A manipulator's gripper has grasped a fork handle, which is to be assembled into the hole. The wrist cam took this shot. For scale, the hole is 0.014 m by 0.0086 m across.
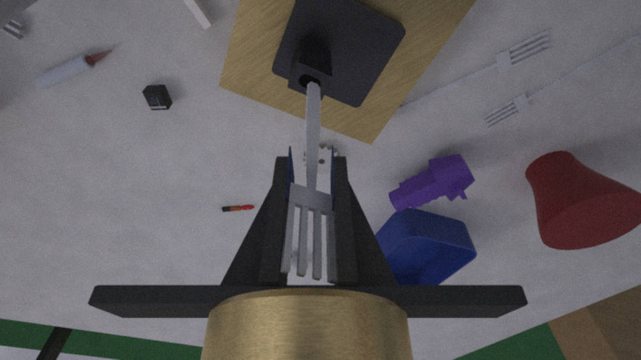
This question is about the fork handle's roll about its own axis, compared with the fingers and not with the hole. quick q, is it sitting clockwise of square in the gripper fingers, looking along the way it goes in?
yes
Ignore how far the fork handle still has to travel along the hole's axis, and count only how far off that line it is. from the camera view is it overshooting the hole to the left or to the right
to the right
